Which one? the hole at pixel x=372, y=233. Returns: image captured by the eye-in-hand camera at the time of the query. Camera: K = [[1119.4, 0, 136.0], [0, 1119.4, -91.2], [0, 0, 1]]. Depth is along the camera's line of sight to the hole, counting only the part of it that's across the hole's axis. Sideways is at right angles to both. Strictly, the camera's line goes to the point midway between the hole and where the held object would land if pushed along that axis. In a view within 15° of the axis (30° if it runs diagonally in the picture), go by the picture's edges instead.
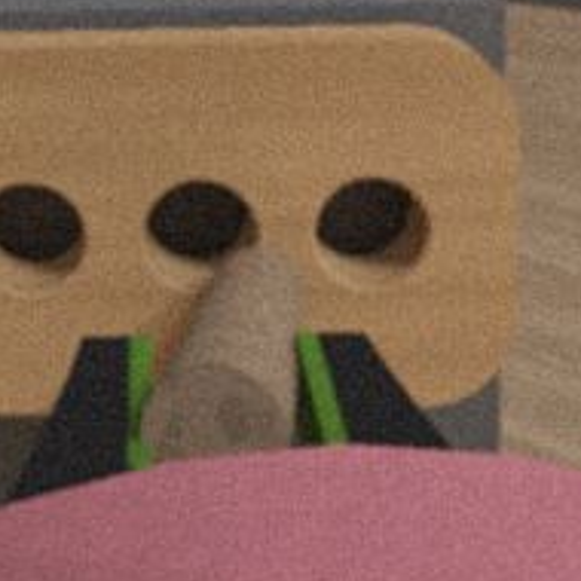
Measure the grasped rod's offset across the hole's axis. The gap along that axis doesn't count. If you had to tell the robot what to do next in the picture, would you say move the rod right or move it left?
I'd say move it right.
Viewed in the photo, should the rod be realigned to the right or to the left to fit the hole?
Right
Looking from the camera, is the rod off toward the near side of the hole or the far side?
Far side
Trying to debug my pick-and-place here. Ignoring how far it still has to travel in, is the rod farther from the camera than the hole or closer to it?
Farther
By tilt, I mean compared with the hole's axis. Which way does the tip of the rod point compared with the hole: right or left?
Right
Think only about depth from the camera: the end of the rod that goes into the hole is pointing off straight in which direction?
Away from the camera
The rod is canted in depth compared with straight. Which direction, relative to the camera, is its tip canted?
Away from the camera
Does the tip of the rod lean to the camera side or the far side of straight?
It leans to the far side, by 15°.
